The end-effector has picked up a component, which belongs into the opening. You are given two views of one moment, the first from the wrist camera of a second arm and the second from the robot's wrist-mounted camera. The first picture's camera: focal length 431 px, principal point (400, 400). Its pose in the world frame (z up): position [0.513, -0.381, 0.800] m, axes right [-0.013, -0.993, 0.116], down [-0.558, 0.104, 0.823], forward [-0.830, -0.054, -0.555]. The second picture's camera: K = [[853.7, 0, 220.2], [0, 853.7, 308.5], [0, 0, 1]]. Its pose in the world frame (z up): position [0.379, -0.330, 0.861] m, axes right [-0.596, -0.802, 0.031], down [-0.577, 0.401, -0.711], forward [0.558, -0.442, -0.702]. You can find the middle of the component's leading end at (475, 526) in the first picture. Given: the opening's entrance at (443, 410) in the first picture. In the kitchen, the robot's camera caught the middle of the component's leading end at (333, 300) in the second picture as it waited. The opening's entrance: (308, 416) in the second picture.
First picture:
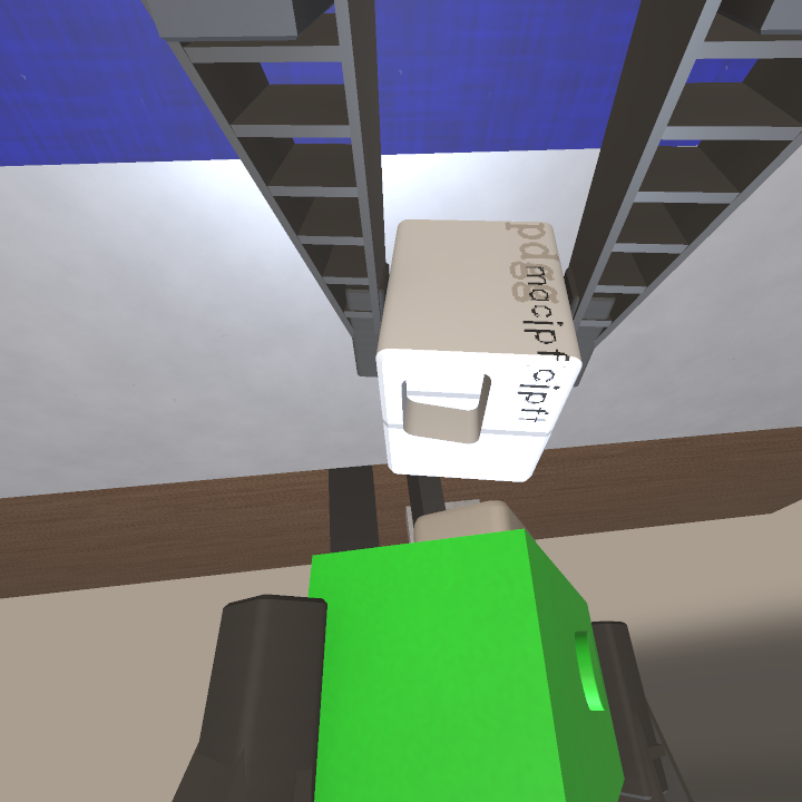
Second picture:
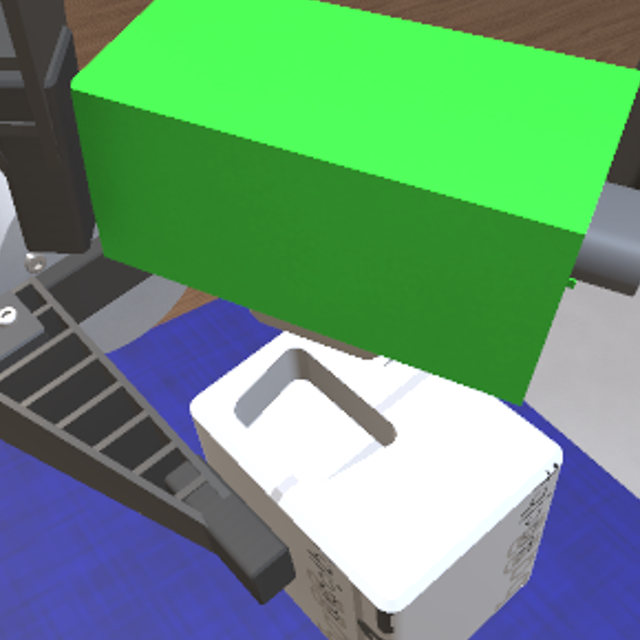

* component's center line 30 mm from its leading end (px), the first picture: (495, 742)
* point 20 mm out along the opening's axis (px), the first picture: (440, 500)
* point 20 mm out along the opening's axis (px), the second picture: (296, 339)
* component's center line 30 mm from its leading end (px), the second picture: (344, 128)
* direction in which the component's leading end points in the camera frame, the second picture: [0.06, 0.65, 0.76]
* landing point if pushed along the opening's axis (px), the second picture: (342, 396)
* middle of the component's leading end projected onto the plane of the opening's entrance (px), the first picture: (473, 415)
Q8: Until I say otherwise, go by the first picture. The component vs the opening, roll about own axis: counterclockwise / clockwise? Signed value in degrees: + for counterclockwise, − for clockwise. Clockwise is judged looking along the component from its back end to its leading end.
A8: 24
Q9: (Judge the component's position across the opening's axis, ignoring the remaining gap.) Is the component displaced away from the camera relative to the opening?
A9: Yes
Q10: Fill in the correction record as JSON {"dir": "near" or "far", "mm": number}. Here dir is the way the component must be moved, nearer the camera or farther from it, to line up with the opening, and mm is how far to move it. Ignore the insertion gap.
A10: {"dir": "near", "mm": 1.5}
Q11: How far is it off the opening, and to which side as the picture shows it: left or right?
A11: 6.4 mm to the right
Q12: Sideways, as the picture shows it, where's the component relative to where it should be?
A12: Too far right
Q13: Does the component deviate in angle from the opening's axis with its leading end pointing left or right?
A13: left
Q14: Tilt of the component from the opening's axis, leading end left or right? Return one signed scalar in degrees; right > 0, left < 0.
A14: -4
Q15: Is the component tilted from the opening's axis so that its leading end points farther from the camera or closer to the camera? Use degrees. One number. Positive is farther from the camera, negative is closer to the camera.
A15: -4
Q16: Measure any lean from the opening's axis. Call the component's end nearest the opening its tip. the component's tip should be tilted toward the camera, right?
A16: no
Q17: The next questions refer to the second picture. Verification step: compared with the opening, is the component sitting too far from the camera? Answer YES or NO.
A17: YES
